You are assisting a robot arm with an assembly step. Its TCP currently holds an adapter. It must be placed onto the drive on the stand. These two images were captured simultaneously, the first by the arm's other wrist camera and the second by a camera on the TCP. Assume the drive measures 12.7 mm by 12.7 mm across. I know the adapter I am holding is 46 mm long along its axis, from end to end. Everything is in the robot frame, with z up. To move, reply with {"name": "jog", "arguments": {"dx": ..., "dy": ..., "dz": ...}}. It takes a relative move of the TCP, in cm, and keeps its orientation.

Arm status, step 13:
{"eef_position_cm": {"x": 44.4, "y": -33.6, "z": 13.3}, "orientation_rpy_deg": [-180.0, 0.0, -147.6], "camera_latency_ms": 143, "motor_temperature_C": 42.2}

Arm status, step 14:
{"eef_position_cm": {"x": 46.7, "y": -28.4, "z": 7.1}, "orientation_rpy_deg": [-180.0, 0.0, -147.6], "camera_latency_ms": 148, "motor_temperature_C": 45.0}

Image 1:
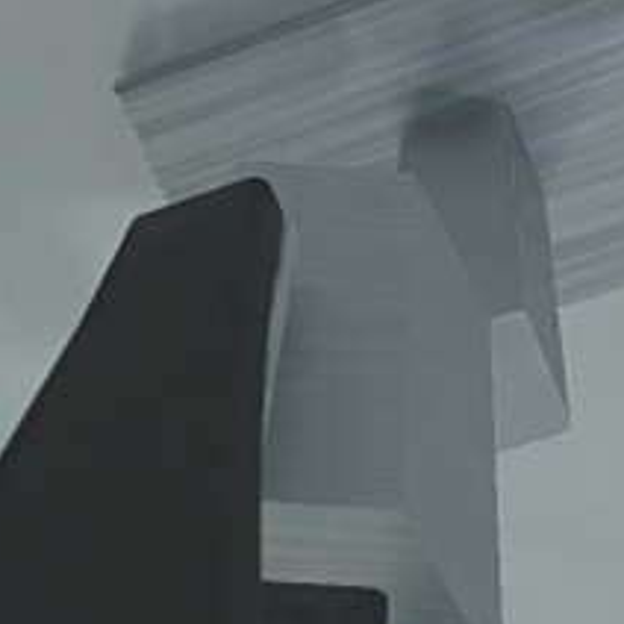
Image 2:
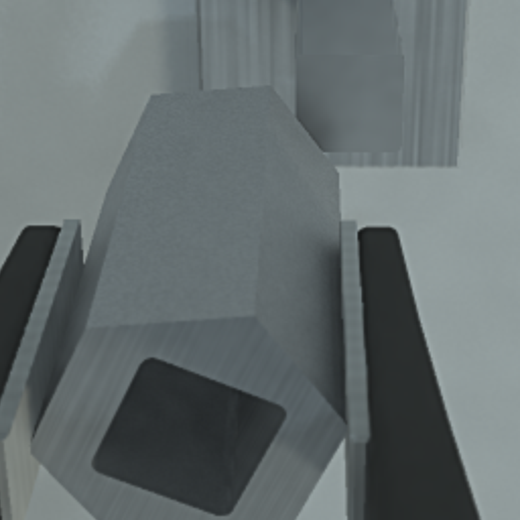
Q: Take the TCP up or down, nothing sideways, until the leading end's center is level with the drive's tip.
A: {"name": "jog", "arguments": {"dx": 0.0, "dy": 0.0, "dz": -0.4}}

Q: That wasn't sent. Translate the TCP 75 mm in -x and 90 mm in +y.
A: {"name": "jog", "arguments": {"dx": -7.5, "dy": 9.0, "dz": 0.0}}

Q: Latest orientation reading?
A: [-180.0, 0.0, -147.6]
